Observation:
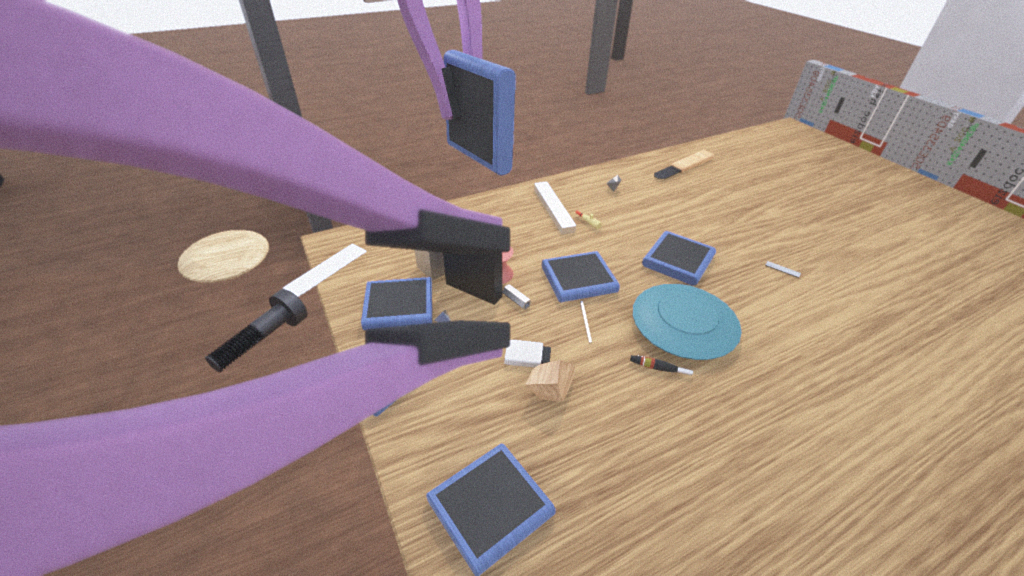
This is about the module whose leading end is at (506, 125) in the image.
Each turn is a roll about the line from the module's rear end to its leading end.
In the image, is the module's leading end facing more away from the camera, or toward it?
Toward
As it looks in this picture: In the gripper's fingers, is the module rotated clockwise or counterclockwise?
Clockwise
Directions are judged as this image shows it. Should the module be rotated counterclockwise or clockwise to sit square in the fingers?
Counterclockwise
